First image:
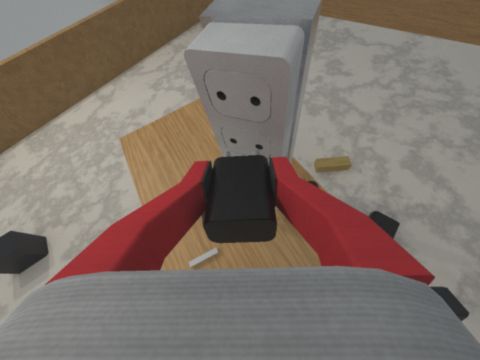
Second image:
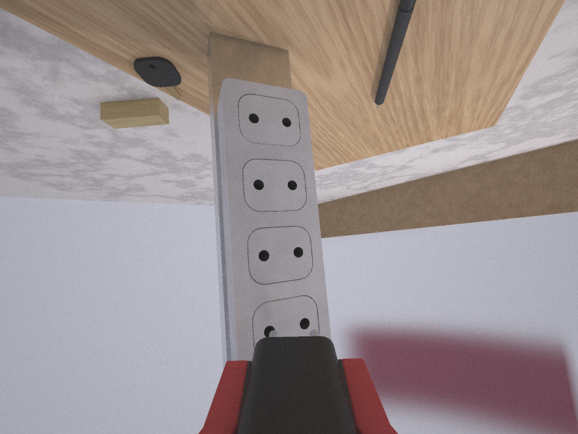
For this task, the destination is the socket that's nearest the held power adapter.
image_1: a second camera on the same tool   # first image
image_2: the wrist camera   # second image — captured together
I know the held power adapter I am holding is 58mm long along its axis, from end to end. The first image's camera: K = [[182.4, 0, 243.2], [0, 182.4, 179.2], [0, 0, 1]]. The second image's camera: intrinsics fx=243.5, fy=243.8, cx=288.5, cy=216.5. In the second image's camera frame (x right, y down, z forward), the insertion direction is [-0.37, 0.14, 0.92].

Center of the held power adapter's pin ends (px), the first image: (241, 152)
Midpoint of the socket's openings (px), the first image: (246, 143)
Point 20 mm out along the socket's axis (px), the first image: (234, 167)
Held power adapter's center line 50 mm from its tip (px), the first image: (240, 216)
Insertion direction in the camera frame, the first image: [0.36, -0.84, 0.39]
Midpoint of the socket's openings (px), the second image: (287, 327)
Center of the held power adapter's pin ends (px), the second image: (294, 333)
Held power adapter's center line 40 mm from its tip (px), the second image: (296, 416)
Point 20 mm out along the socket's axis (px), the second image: (305, 340)
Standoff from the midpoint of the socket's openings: 7.9 mm
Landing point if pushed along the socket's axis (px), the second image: (287, 328)
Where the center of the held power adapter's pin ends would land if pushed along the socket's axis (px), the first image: (245, 143)
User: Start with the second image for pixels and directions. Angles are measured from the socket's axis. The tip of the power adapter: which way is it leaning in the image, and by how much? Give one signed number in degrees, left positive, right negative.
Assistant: -21.0°
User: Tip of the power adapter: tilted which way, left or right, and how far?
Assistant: 21.0° to the right
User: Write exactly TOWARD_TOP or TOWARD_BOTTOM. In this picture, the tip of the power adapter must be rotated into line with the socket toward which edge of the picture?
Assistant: TOWARD_BOTTOM
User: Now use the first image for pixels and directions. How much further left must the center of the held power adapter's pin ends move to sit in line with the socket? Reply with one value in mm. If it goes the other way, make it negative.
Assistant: -0.2
